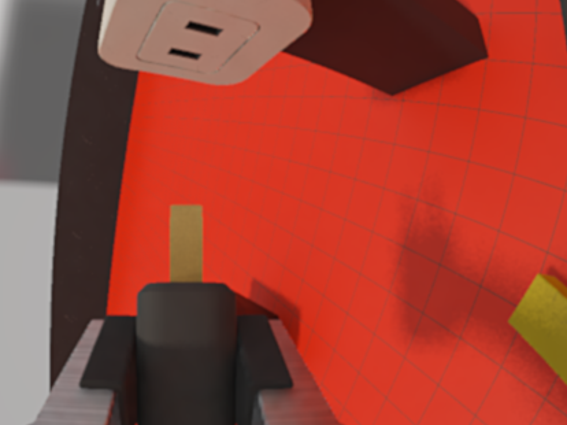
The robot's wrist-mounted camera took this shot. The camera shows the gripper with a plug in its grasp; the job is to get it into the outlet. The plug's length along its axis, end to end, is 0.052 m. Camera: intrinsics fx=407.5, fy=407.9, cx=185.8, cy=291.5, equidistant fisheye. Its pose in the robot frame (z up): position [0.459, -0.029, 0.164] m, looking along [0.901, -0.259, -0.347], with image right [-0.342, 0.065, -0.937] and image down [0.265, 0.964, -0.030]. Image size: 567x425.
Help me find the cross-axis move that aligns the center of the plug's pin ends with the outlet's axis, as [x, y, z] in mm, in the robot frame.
[0.0, 0.0, -0.1]
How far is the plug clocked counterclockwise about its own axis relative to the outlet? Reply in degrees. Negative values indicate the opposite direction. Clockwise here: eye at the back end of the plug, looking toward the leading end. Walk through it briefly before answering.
Across its leading end, its midline runs from (171, 213) to (200, 213)
Matched to the outlet, that would run from (172, 212) to (199, 215)
So it's rolled about 20° counterclockwise
So: 20
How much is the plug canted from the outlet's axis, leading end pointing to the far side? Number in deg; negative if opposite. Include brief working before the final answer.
If it were straight, the plug would be seen about 80° from end-on
It's seen about 75° from end-on
Its back end leans 80 - 75 = 5° to the near side, so its leading end points to the far side
So: 5
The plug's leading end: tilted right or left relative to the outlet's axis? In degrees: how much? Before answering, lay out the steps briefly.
Leading end at (186, 213)
30 mm back along its center line: (186, 355)
If it were straight, that would be at (180, 353)
The difference has a component of 5.6 px right
At about 4.73 px/mm, that's 5.6 / 4.73 = 1.2 mm
Its back end leans asin(1.2 / 30) = 2° that way, so its leading end points left
So: 2° left
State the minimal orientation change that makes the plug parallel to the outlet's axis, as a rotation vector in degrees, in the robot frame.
[0, 0, -6]
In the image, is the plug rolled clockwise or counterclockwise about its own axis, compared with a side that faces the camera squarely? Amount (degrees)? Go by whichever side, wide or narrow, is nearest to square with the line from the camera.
0°
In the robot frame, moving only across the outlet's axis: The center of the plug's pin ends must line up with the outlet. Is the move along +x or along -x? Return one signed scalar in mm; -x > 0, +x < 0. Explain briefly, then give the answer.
Move right ≈ 0.1 mm, along [-0.32, 0.10, -0.94]
Move to the far side ≈ 0.1 mm, along [0.90, -0.28, -0.34]
x: 0.1 × -0.32 + 0.1 × 0.9 = 0.1 mm
So: -0.1
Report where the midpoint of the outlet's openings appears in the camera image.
(193, 41)
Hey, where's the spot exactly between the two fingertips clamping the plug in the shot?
(186, 349)
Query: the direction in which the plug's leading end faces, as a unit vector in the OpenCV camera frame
[0.00, -1.00, 0.07]
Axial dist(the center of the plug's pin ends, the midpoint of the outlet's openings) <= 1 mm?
no
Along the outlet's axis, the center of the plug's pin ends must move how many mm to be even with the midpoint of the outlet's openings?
43.2 mm
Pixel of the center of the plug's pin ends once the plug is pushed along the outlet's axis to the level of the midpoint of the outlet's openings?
(193, 41)
